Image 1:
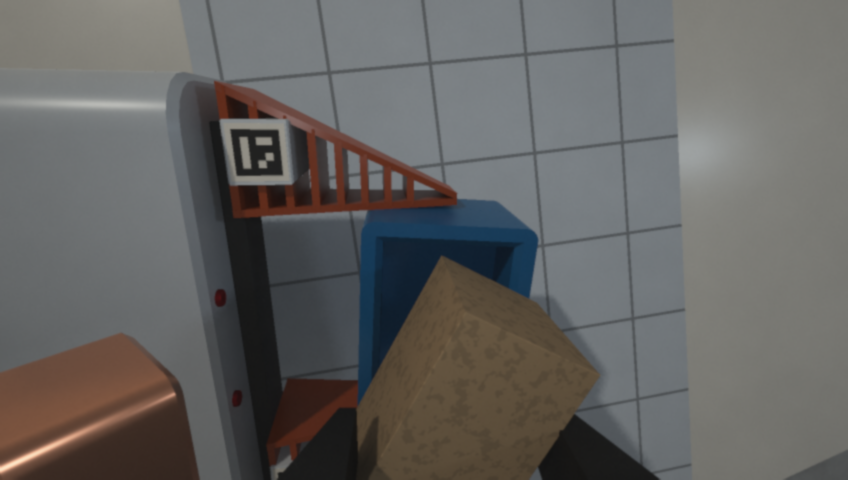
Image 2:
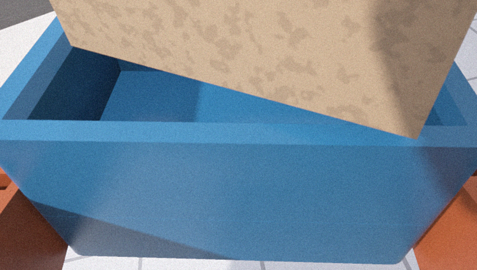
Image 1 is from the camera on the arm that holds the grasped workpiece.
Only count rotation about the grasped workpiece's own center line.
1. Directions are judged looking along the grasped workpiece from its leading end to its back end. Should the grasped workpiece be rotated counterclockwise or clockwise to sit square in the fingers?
Clockwise

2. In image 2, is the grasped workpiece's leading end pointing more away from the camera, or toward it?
Away
